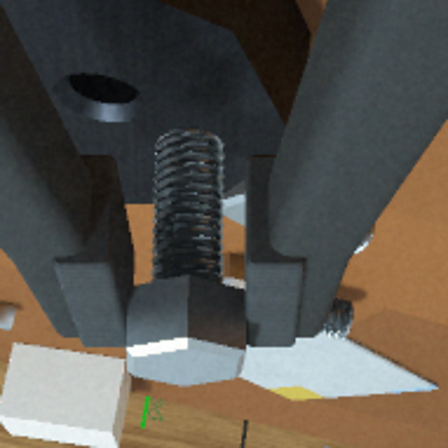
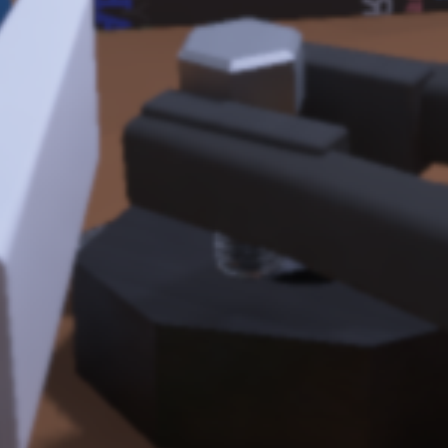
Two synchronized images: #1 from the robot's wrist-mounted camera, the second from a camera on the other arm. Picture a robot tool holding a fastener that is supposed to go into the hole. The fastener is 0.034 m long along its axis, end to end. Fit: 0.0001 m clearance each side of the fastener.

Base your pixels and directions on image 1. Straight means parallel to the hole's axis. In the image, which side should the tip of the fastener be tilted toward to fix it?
Right
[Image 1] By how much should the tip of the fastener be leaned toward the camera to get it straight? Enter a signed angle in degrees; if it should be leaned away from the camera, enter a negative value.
5°
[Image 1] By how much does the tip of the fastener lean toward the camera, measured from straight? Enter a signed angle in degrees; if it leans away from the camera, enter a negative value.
-5°
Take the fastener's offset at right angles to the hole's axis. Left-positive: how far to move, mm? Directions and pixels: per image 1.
14 mm
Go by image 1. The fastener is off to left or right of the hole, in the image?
Right
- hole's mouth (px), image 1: (101,98)
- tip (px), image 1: (189,143)
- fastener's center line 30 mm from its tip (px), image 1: (185,339)
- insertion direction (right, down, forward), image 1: [0.15, -0.93, 0.33]
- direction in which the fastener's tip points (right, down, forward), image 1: [0.00, -0.92, 0.39]
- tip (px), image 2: (251,262)
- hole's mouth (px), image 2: (304,268)
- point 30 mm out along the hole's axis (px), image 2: (304,73)
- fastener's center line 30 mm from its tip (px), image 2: (241,67)
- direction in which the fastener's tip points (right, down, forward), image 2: [0.04, 0.93, 0.37]
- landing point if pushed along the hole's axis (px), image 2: (251,297)
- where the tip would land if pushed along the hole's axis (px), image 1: (195,111)
